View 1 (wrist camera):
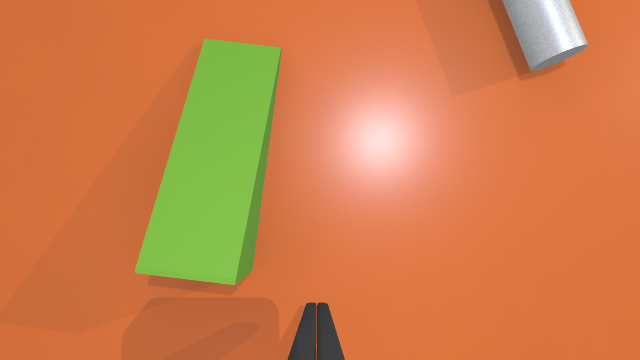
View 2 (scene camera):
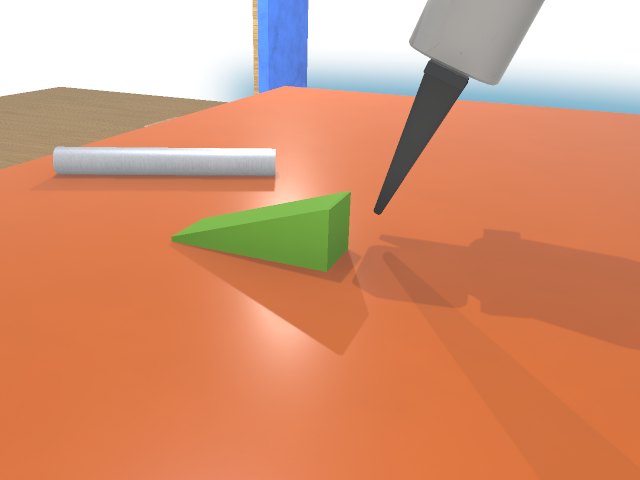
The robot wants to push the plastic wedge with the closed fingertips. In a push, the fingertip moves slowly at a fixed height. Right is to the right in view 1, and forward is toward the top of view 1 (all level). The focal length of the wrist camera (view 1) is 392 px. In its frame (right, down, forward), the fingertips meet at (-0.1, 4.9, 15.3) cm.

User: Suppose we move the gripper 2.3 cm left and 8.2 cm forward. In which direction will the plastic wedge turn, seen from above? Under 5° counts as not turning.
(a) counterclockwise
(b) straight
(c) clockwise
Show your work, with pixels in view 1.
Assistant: The push goes from (316, 306) to (261, 101).
In view 1, it goes mostly up.
The center of mass is at (217, 181).
The push's line passes right of the center of mass.
Pushing up, right of the center of mass, turns it counterclockwise.
Answer: a

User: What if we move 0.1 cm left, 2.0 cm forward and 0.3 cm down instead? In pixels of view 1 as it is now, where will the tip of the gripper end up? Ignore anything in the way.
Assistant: (313, 252)

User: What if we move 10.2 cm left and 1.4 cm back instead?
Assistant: (53, 344)
